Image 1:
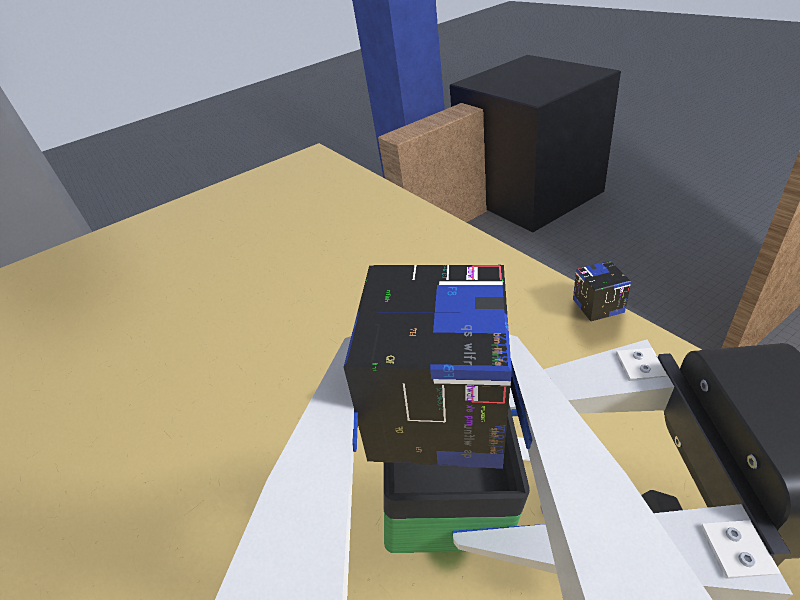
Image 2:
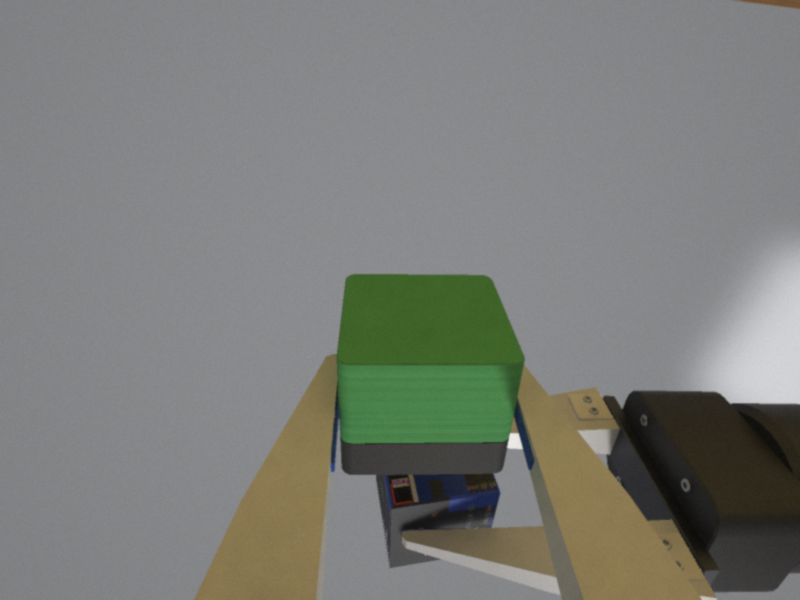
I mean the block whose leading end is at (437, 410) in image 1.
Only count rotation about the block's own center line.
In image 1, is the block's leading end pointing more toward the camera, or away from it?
away

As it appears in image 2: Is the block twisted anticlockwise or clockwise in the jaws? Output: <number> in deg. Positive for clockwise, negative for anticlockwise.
-8

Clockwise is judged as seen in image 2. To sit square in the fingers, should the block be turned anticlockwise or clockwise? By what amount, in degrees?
8° clockwise

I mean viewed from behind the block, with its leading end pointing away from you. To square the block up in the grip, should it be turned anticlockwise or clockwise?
anticlockwise

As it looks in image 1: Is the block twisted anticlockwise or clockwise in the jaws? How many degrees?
8° clockwise
